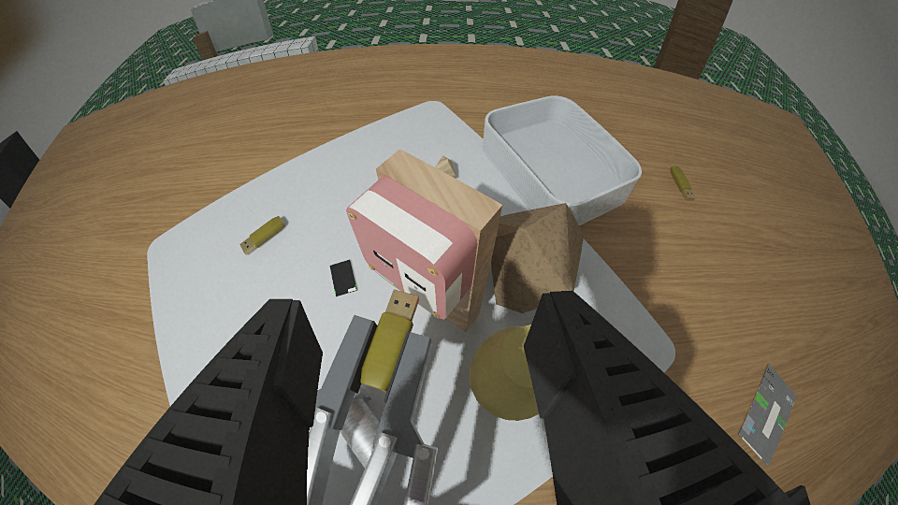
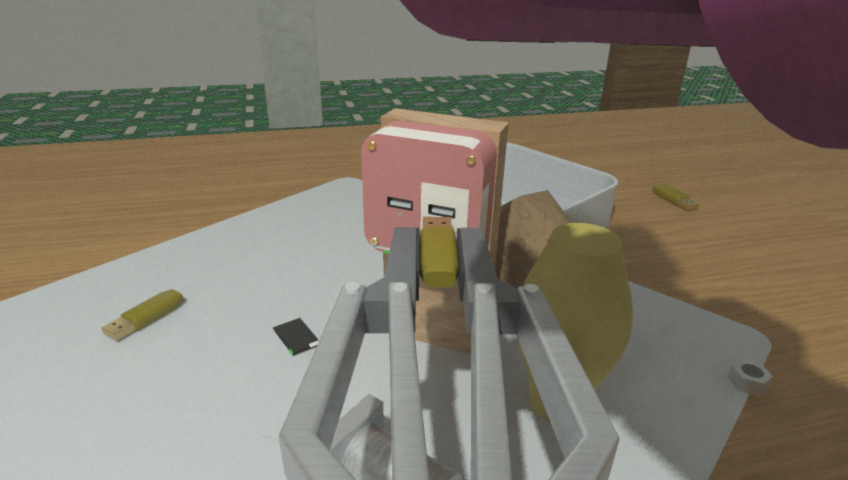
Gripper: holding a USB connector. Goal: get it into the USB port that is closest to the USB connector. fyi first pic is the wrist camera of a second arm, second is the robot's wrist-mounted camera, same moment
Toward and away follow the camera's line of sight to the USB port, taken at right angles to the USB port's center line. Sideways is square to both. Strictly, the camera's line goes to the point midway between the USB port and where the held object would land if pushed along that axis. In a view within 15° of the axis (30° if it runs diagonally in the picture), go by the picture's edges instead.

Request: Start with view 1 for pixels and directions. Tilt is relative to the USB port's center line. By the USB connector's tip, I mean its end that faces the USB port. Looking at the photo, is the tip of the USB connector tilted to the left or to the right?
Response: To the left.
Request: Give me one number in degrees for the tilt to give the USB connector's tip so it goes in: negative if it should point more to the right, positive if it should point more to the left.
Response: -20°
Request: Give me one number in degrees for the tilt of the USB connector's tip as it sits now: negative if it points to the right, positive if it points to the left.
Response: +20°
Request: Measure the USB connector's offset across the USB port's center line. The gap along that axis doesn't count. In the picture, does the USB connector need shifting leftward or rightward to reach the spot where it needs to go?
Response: It needs shifting leftward.
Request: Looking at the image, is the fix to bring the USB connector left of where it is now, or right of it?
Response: The fix is to bring it left.
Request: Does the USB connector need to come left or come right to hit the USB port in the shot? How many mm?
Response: Left, 0.7 mm
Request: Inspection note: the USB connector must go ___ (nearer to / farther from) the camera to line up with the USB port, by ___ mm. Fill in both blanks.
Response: Nearer to, 1.7 mm
